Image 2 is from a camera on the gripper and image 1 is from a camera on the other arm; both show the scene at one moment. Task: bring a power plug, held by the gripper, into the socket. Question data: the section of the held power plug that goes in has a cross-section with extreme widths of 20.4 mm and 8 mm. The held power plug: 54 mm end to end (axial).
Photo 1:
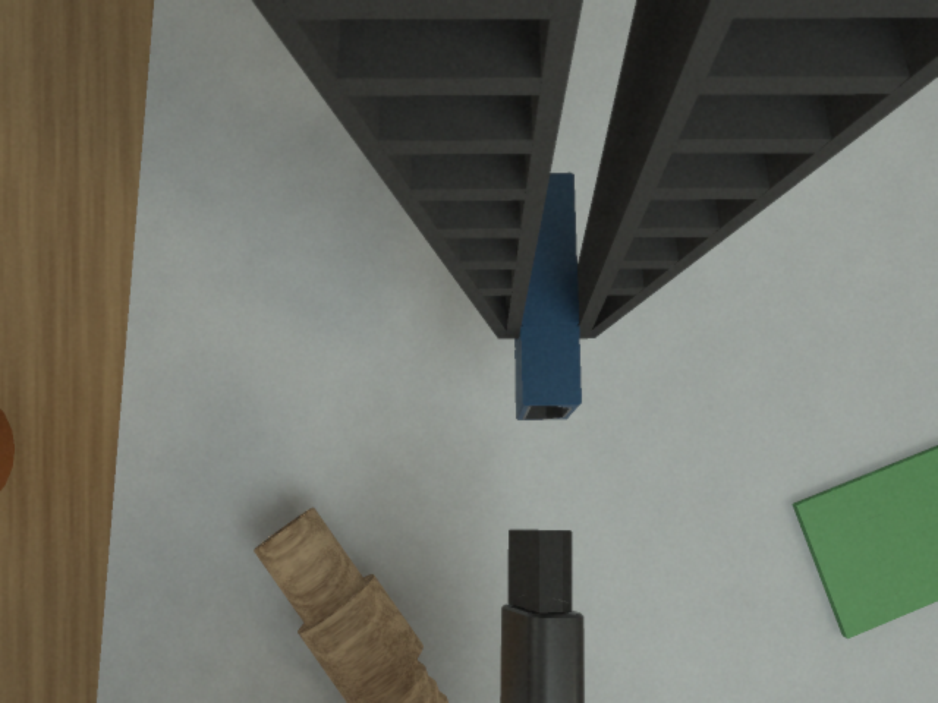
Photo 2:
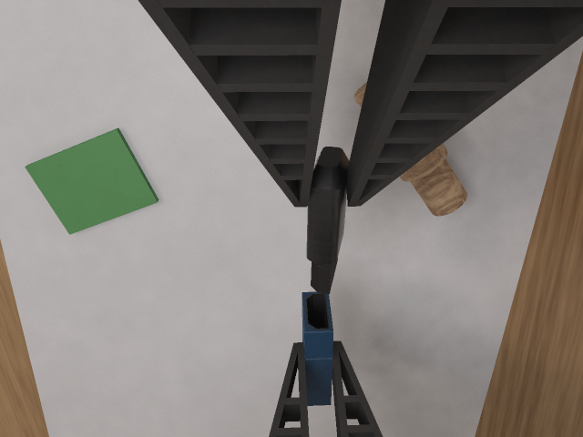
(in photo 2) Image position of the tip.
[323, 275]
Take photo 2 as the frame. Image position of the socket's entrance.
[317, 310]
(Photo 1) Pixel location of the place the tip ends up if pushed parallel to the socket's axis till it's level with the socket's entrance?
[538, 409]
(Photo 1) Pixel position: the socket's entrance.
[546, 413]
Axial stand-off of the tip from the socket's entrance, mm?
25.2 mm
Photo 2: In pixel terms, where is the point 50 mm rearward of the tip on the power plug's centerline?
[329, 166]
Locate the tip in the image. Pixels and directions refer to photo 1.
[541, 529]
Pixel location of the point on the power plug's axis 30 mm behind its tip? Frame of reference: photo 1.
[540, 683]
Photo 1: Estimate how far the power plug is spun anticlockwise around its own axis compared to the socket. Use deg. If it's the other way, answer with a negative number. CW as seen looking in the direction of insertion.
-15
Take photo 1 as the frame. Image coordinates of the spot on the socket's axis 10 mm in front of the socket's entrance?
[547, 458]
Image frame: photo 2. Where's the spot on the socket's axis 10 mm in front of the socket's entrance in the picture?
[317, 293]
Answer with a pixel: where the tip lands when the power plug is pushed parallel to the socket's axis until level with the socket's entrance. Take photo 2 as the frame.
[323, 320]
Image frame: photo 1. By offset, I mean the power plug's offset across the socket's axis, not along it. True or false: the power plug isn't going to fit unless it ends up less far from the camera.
False
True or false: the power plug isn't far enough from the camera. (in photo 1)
True
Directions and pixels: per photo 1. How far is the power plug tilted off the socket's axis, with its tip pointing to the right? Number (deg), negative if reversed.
+2
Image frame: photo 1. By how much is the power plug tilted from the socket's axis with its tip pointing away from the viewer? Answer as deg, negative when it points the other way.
0
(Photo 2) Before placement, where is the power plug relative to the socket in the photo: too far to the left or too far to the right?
It's too far to the right.
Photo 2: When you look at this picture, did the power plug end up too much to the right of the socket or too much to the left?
right
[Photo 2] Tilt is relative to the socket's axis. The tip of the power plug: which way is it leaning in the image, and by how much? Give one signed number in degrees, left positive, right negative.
2°
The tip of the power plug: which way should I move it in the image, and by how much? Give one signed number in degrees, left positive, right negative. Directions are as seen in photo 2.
-2°
